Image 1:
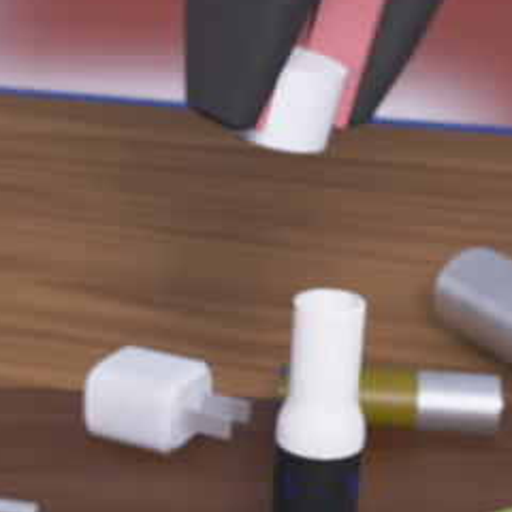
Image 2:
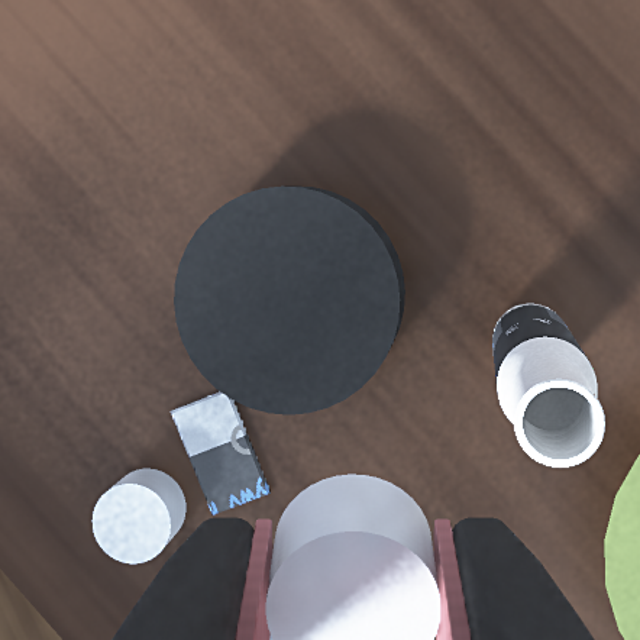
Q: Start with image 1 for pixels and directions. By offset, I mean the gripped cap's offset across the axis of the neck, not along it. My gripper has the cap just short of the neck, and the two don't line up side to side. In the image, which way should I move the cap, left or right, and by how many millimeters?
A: Right, 12.7 mm

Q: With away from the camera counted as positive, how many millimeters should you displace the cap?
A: 25.5 mm

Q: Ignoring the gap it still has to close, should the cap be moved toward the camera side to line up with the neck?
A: No

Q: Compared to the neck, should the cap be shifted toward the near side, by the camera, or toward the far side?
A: Toward the far side, 25.5 mm.

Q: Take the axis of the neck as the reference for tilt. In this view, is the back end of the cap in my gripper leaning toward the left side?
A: No

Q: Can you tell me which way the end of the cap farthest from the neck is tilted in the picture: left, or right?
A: Right

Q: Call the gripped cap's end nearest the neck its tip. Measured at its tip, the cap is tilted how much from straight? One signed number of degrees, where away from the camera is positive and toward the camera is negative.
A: +2°
